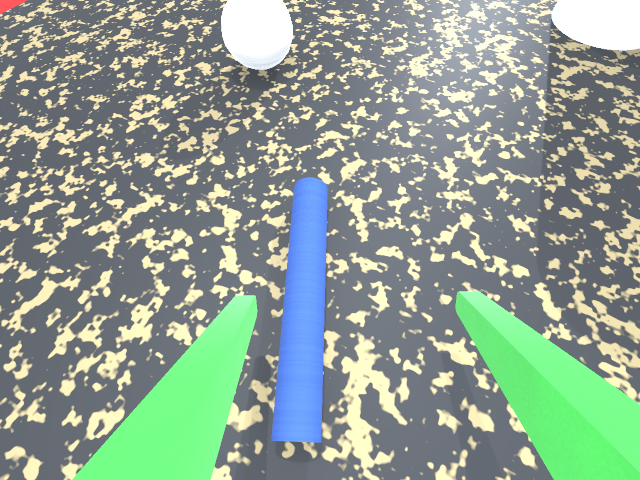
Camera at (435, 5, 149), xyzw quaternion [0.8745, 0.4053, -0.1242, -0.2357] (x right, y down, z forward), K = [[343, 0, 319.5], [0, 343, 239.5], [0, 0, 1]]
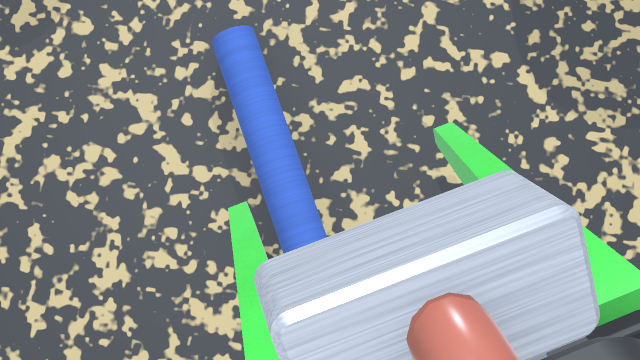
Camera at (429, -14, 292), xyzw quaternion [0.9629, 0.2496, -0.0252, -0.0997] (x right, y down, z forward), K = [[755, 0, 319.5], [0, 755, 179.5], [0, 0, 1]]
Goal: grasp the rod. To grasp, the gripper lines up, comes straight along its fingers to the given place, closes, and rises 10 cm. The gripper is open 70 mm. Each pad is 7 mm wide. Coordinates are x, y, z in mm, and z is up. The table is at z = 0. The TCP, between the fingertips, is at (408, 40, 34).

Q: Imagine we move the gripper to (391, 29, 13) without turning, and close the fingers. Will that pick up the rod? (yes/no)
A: yes
